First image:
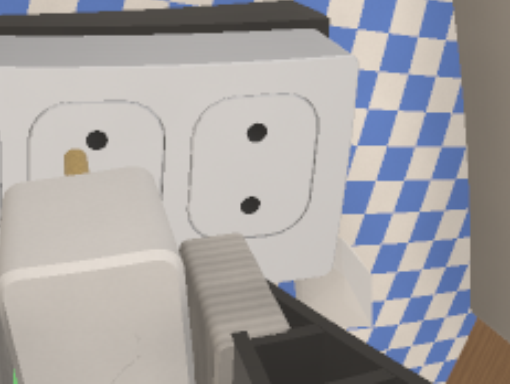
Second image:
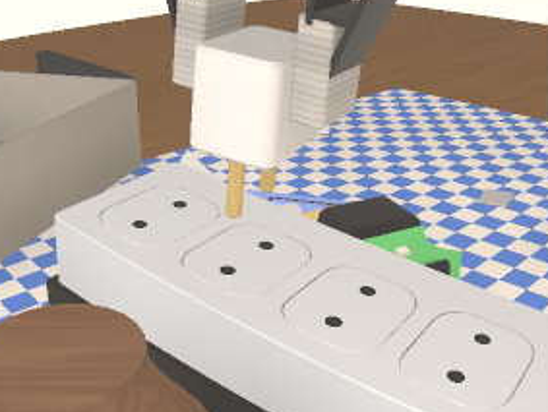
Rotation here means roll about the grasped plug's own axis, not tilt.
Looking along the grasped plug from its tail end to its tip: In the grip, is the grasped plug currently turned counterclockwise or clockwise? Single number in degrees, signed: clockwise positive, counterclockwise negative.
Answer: -4
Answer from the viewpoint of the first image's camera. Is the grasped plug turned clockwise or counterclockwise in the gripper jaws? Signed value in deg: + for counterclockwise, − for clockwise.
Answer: 4
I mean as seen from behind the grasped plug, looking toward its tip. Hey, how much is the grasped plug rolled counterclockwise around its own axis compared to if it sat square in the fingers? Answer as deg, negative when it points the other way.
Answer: 4
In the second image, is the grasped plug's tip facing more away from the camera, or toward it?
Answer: Away
